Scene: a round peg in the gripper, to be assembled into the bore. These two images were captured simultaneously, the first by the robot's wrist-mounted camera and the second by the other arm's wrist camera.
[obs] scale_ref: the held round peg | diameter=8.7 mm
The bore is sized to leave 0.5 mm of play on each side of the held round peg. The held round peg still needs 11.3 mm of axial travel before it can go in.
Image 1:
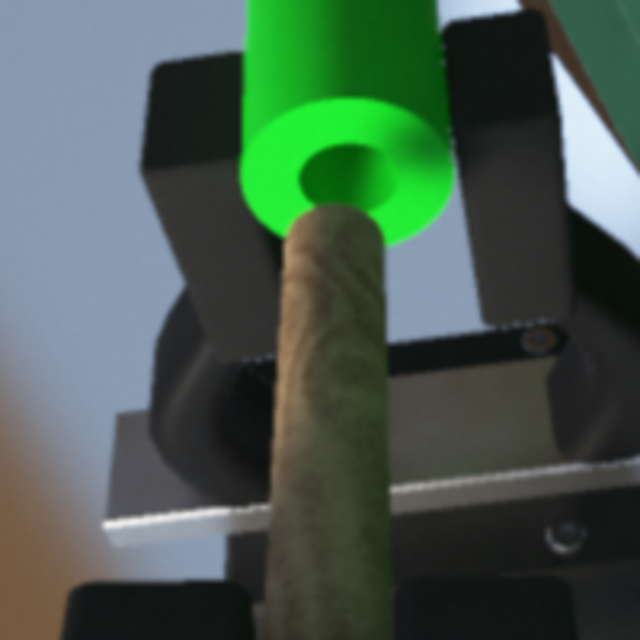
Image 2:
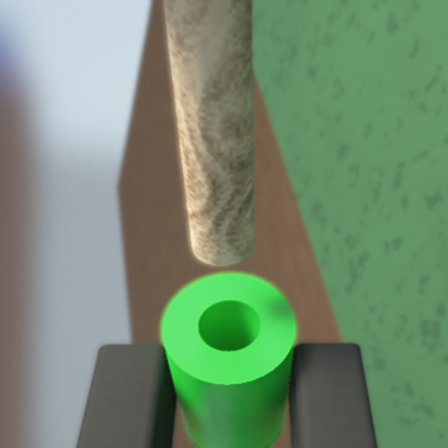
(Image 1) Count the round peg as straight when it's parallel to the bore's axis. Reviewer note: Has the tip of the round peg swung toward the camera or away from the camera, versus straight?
The tip has swung 7° away from the camera.

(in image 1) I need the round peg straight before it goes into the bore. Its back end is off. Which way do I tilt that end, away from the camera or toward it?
Away from the camera.

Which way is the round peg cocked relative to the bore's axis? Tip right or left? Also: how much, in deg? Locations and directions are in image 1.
2° right

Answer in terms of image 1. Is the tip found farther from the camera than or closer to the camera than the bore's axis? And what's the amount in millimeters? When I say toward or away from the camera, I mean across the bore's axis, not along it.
4.7 mm closer

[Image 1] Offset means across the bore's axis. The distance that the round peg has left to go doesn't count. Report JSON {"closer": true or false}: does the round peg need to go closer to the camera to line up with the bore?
{"closer": false}

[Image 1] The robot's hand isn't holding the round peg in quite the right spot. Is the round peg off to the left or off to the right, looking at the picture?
It's off to the left.
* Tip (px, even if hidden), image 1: [335, 235]
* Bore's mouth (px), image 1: [348, 180]
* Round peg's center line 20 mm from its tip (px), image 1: [332, 401]
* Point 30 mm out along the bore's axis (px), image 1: [358, 439]
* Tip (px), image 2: [223, 251]
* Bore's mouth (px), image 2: [229, 324]
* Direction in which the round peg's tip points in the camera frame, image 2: [-0.01, 0.72, 0.70]
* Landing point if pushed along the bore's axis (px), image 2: [226, 299]
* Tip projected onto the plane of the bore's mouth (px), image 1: [333, 144]

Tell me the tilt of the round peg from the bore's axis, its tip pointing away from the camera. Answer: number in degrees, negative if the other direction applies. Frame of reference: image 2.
-7

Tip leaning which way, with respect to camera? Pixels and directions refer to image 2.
Toward the camera.
